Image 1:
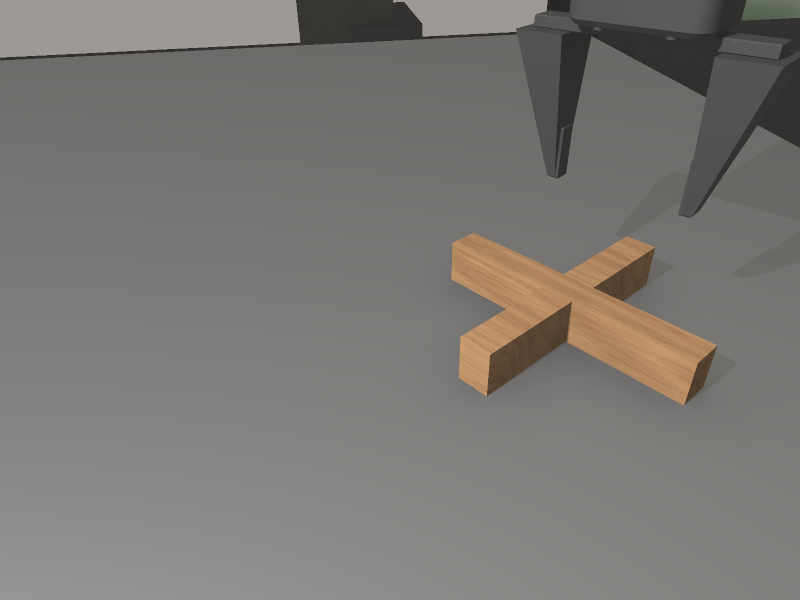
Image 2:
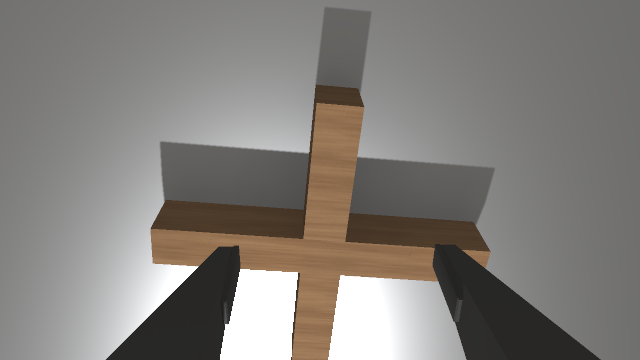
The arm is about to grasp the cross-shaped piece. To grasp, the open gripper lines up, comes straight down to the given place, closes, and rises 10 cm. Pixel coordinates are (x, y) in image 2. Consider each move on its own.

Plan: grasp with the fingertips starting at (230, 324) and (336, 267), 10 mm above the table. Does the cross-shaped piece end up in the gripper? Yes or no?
No

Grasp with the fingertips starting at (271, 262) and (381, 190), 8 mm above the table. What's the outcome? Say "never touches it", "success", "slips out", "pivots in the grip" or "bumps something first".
success

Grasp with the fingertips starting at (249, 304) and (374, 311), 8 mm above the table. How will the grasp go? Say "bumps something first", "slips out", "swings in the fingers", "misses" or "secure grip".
secure grip

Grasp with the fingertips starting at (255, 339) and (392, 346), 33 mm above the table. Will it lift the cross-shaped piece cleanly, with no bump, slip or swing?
No

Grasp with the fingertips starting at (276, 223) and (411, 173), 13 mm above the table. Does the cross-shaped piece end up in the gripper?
No.
